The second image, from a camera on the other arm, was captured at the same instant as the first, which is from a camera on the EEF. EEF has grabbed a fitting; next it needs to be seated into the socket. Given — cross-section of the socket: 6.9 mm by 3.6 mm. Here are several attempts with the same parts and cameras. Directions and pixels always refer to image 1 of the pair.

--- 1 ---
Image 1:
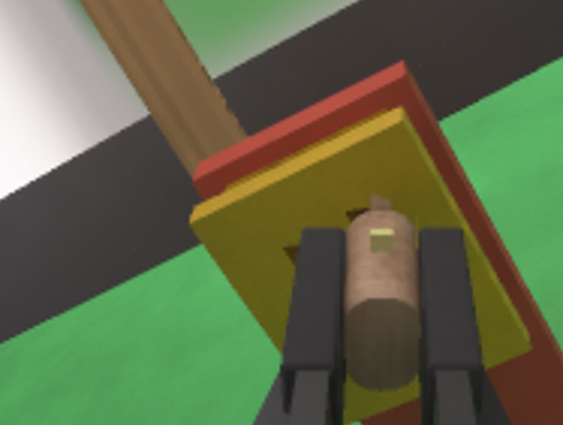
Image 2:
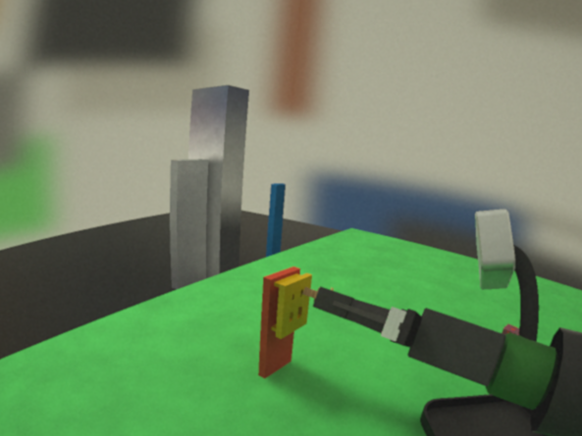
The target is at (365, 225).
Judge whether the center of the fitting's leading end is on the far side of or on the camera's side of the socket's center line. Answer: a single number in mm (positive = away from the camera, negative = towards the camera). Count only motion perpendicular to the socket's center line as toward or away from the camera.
-2.4
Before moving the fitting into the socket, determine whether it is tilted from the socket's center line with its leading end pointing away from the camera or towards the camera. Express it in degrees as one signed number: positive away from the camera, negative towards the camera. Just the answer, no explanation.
0.1
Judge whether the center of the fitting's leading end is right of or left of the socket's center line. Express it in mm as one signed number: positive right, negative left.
2.3
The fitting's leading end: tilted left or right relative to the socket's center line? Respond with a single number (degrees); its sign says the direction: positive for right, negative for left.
-0.4
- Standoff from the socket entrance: 0.4 mm

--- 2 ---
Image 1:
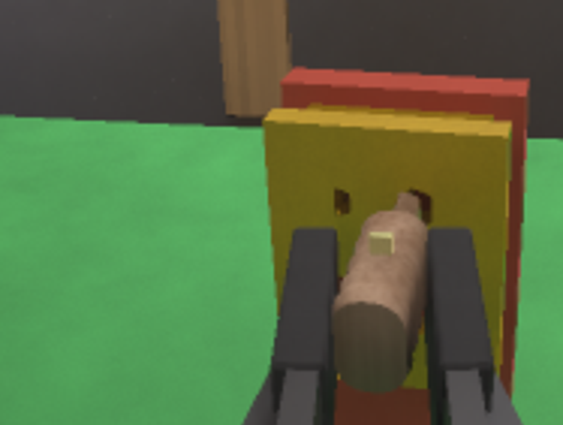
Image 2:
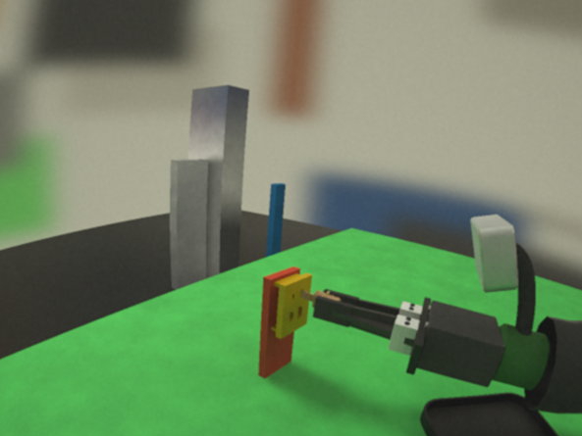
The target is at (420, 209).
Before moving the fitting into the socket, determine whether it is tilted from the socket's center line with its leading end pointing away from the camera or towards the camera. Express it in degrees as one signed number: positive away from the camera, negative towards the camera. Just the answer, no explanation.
-2.0
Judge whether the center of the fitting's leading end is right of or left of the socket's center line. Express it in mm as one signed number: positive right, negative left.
-1.3
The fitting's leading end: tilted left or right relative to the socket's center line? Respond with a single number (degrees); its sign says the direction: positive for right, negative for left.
-3.6
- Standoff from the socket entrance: 1.0 mm

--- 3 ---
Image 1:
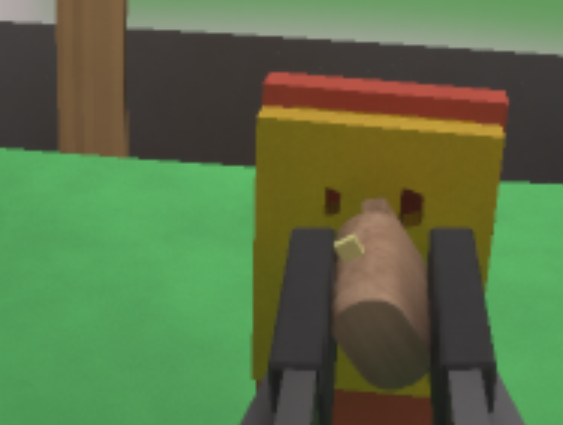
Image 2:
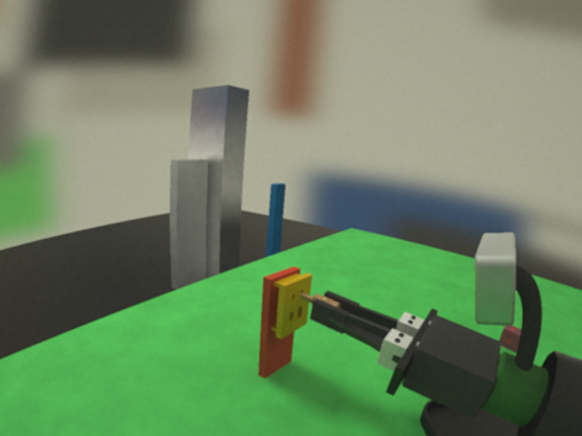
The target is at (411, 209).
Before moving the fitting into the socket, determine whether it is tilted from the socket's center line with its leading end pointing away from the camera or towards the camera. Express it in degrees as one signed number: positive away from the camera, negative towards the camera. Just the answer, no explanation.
-5.2
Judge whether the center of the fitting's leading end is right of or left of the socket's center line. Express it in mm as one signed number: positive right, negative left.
-4.4
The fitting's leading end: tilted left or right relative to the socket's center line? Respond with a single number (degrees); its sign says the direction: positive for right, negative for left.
-3.4
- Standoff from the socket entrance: 2.3 mm

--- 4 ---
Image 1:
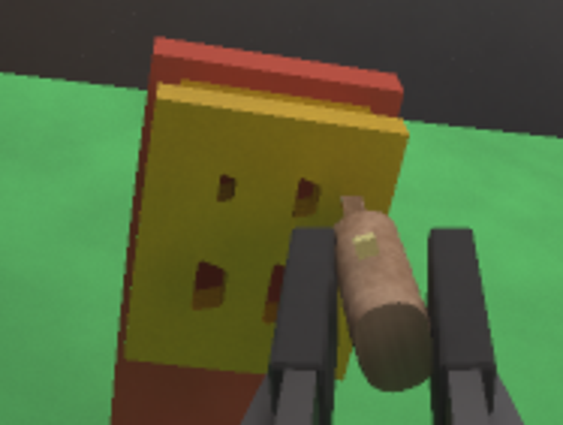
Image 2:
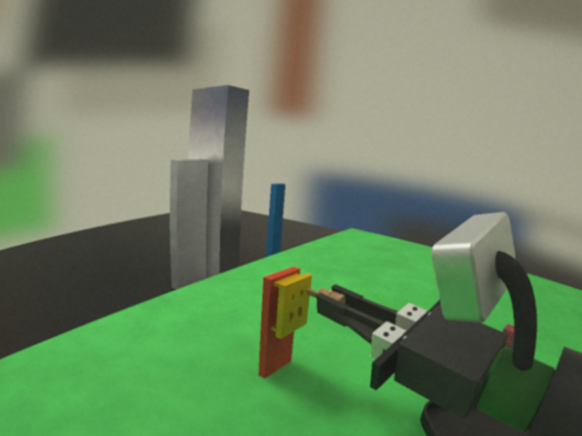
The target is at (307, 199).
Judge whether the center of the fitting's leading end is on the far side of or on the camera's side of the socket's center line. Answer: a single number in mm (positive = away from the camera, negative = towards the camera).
3.3
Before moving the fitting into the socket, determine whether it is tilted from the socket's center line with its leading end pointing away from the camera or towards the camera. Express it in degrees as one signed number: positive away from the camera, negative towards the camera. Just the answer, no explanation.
0.0
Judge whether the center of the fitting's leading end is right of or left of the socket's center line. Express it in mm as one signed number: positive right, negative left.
6.5
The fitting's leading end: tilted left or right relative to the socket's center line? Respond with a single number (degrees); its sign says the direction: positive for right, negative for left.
0.0
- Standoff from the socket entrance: 1.0 mm
